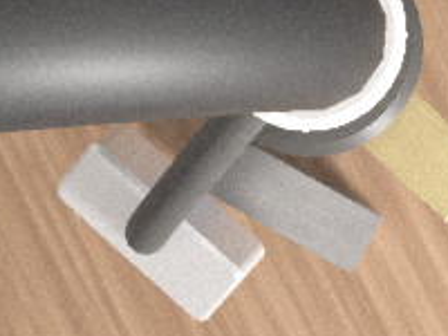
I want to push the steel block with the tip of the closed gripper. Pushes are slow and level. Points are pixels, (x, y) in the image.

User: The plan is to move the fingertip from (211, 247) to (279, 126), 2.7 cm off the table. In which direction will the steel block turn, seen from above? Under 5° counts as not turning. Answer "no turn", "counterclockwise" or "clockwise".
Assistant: clockwise
